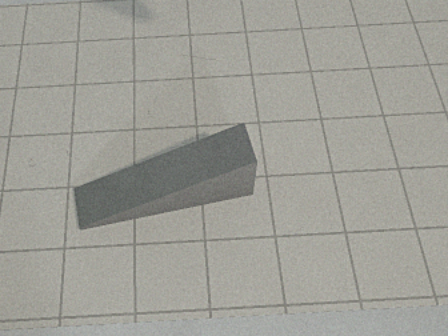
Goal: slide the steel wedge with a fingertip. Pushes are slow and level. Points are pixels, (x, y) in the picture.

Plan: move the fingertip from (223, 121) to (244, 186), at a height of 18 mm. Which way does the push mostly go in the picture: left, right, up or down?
down

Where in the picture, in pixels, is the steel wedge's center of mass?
(186, 177)

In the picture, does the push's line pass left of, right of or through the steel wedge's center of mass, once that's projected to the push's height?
Right of it

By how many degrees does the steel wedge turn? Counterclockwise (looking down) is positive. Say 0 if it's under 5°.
-34
